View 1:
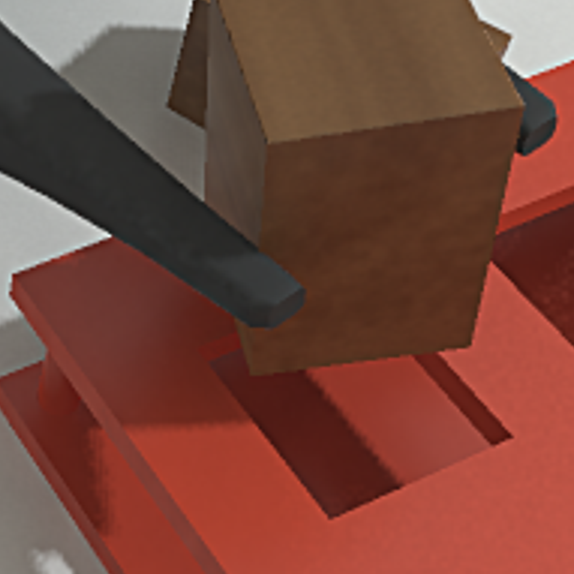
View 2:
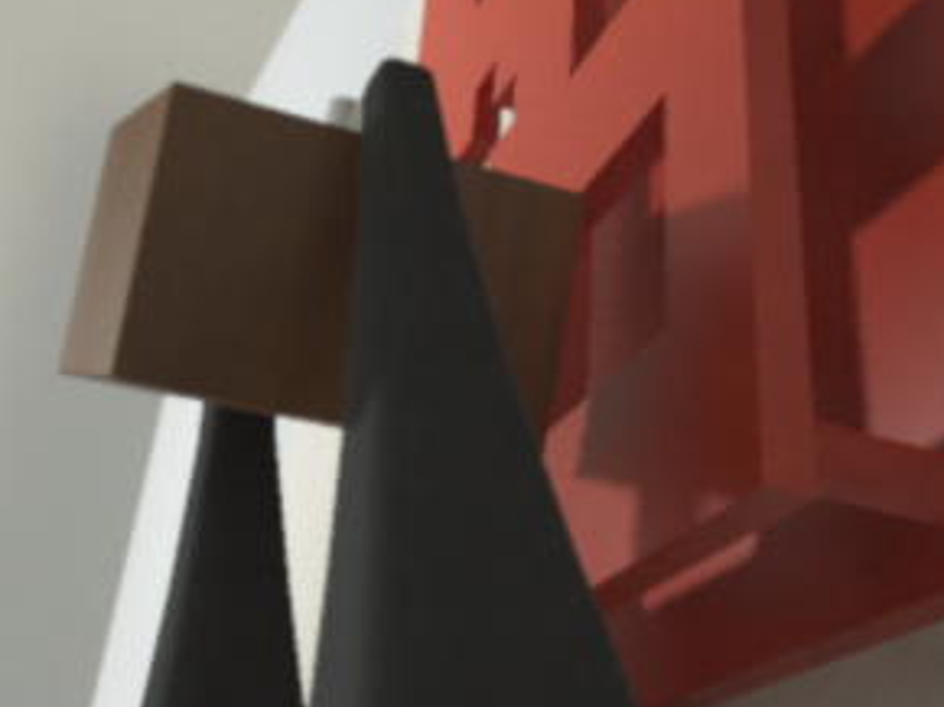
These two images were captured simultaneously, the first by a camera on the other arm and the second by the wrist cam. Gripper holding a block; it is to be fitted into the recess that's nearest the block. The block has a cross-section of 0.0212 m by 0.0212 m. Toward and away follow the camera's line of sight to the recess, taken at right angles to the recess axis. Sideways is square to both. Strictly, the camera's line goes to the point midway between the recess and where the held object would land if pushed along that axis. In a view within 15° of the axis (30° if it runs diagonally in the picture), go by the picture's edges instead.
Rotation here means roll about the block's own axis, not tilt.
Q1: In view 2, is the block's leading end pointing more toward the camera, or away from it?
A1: away
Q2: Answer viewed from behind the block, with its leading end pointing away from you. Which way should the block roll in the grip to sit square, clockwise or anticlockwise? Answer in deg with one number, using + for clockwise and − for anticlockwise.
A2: -30.1
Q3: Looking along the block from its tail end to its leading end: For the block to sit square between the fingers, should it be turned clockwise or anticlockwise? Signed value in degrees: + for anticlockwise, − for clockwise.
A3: 30.1
